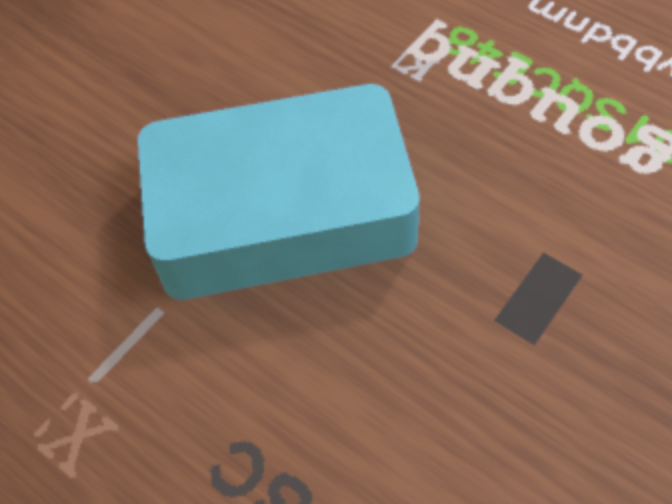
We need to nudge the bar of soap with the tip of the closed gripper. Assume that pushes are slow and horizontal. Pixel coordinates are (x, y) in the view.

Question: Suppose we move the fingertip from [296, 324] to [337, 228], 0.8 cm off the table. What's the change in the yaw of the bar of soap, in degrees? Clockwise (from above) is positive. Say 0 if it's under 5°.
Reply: -25

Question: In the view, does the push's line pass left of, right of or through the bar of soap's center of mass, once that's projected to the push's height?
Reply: Right of it

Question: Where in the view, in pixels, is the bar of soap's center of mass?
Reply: [279, 188]
